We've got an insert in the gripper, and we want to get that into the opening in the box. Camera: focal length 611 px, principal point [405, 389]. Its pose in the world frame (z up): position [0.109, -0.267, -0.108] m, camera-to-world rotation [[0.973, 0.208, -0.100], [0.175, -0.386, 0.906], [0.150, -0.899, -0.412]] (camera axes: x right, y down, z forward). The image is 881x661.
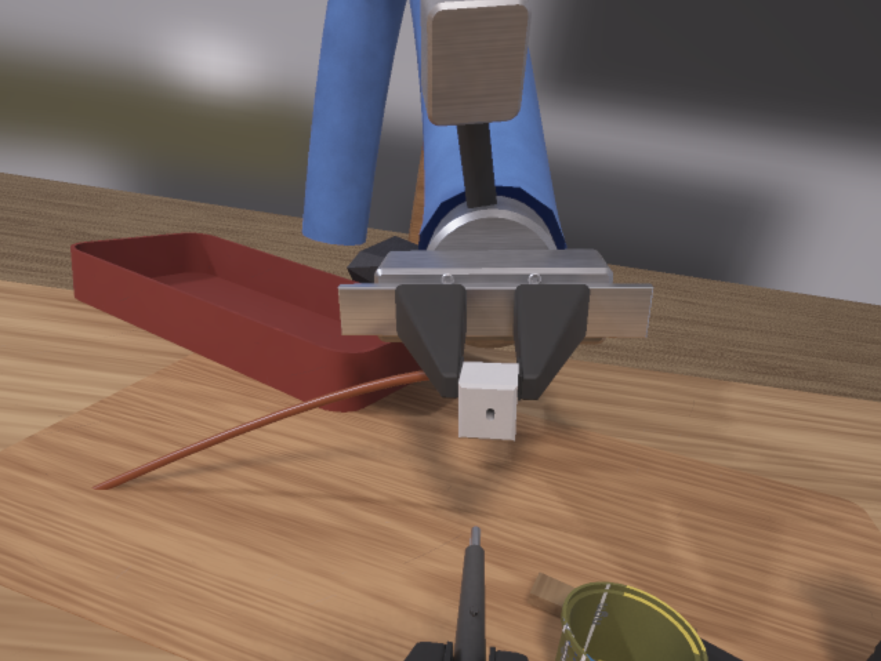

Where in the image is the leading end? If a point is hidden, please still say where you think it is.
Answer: [475, 532]
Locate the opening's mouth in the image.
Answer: [490, 414]
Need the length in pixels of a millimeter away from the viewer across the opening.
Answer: 3.2
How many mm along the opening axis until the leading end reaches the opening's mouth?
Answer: 50 mm
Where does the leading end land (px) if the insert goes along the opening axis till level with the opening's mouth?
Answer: [490, 417]
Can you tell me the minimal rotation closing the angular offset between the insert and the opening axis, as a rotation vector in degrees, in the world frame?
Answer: [-8, 0, -4]
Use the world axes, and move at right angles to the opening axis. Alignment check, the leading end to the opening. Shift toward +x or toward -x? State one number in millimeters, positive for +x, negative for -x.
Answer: 0
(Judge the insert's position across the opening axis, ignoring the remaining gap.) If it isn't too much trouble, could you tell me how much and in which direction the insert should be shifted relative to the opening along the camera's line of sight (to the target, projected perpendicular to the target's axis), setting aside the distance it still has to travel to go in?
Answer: 1 mm toward the camera
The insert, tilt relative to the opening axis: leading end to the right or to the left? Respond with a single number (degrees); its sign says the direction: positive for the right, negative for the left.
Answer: -3
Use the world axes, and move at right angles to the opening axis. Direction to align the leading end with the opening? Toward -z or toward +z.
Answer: +z
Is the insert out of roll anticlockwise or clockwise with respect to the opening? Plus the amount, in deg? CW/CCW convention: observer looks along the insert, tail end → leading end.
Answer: Hard to tell from this view: probably between 12 degrees clockwise and 17 degrees anticlockwise. A closer look or another angle would help.
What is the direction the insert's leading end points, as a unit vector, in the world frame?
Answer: [-0.07, 0.98, 0.18]
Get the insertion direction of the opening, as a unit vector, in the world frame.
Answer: [0.00, 1.00, 0.04]
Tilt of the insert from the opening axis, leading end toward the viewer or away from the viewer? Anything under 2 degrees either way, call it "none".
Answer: Toward
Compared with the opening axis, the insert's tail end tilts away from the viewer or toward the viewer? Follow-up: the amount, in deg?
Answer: 8 degrees away
